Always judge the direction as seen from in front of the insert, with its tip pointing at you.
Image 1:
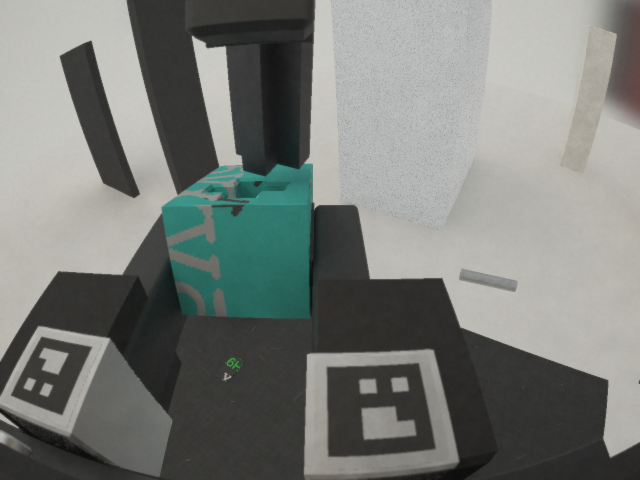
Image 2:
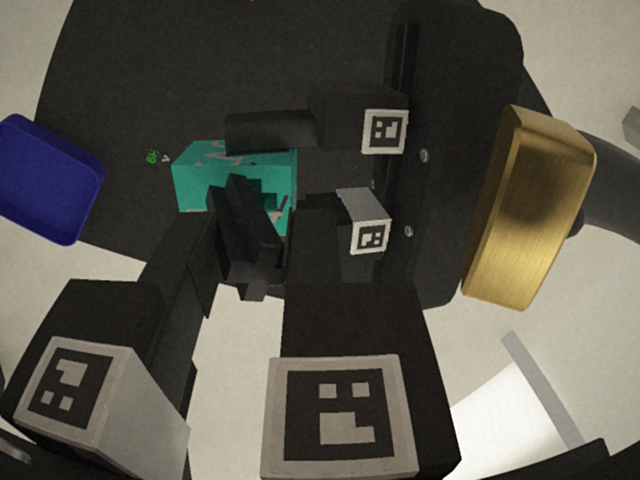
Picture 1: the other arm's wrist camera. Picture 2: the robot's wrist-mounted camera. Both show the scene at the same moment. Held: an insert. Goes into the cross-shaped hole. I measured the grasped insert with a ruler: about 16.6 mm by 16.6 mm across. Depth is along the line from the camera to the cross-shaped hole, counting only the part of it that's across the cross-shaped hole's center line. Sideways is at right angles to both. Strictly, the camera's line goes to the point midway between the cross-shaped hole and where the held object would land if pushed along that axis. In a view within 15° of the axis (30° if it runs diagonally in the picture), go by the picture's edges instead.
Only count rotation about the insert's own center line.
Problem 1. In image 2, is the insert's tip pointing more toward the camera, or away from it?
away
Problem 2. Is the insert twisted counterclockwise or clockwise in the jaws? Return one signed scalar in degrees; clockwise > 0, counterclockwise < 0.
-23.1
